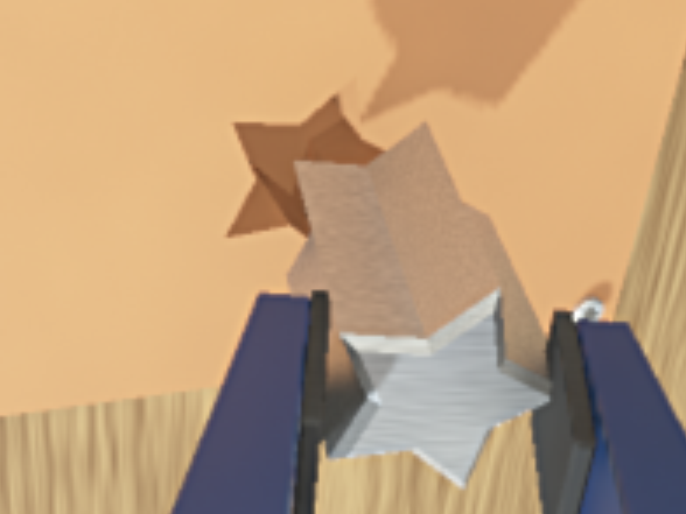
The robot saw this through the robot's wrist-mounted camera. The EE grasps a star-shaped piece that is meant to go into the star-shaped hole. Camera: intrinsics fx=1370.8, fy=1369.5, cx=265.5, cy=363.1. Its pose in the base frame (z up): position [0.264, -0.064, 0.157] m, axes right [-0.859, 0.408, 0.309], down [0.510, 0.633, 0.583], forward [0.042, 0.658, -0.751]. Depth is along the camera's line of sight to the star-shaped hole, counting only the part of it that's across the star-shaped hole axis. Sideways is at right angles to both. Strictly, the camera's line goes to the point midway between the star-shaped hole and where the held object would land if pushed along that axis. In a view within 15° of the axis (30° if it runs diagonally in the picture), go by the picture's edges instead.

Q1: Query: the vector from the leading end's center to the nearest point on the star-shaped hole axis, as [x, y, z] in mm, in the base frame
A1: [4.4, -3.0, 0.0]

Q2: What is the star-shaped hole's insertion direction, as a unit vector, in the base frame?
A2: [0.00, 0.00, -1.00]

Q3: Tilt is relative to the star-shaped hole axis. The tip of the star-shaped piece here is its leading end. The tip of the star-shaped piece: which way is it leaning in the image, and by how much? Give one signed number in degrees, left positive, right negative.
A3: -9°

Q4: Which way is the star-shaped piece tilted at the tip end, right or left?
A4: Right

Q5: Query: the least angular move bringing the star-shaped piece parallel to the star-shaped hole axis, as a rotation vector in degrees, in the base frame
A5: [-6, -10, 0]

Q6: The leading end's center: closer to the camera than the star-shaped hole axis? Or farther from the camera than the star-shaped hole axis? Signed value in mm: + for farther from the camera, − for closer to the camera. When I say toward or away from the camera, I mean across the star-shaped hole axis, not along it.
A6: +3.5

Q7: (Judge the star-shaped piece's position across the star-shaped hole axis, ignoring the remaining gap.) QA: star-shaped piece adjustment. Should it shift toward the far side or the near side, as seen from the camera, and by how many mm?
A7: Near side, 3.5 mm

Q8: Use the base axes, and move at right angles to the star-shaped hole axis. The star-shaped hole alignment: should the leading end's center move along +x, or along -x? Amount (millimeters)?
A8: +x, 4.4 mm

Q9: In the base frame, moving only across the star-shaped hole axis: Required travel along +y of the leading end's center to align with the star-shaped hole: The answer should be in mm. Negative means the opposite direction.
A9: -3.0

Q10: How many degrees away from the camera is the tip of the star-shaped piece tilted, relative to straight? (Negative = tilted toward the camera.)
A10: 7°

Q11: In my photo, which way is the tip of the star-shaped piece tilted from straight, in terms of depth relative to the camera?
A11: Away from the camera
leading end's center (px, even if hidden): (378, 213)
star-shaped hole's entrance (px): (313, 174)
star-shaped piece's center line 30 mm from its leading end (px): (424, 348)
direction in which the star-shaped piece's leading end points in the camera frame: [-0.11, -0.60, 0.79]
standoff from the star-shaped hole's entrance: 10.8 mm
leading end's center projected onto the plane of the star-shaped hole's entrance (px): (348, 173)
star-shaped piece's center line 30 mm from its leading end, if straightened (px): (475, 344)
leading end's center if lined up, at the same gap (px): (341, 214)
